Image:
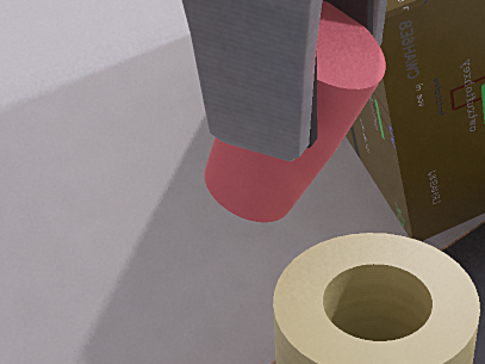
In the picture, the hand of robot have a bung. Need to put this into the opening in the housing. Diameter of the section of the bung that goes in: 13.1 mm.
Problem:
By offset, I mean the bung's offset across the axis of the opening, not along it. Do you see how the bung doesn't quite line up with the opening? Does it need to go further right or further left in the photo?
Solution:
It needs to go further right.
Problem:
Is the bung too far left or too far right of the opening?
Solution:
left
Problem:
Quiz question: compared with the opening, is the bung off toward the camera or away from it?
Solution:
Away from it
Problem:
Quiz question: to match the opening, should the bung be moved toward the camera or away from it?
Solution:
Toward it
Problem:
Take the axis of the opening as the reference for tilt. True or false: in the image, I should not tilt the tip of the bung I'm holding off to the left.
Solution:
True
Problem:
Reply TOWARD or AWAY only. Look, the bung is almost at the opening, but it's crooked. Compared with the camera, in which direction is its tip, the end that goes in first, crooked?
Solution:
AWAY
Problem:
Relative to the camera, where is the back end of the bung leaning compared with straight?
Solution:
Toward the camera
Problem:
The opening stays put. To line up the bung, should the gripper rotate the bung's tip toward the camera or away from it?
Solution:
Rotate the tip 4° toward the camera.
